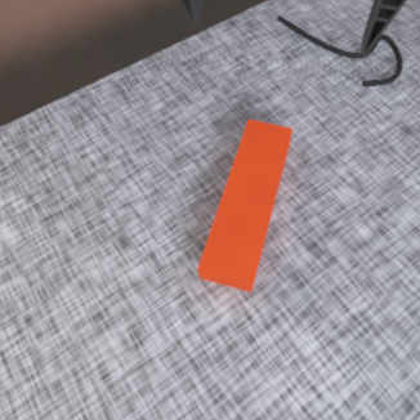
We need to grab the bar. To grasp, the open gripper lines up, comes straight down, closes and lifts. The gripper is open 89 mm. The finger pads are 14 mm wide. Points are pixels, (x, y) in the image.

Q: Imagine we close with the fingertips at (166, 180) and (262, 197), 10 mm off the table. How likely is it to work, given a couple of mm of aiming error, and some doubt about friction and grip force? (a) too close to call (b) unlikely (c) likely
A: b
